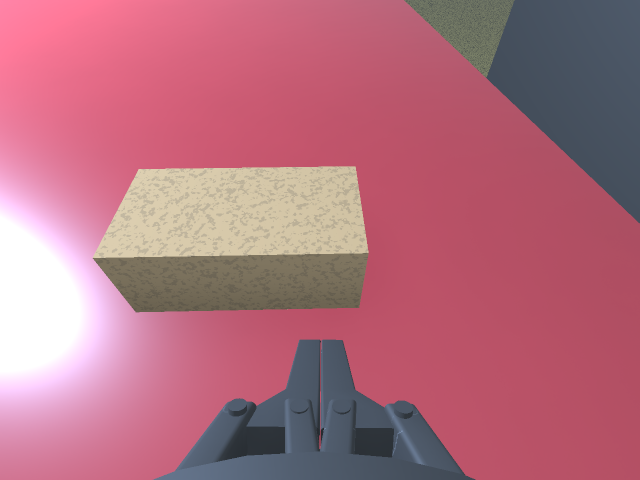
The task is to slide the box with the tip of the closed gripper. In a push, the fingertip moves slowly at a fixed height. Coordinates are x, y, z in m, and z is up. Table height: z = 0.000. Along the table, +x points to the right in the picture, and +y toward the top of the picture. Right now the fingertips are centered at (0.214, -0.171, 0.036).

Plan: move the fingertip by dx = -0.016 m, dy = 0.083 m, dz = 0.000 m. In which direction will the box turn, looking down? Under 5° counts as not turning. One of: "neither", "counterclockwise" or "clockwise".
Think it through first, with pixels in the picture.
The push goes from (320, 358) to (288, 201).
In the picture, it goes mostly up.
The center of mass is at (247, 237). Projected to the push's height, it's at (243, 218).
The push's line passes right of the center of mass.
Pushing up, right of the center of mass, turns it counterclockwise.
Answer: counterclockwise
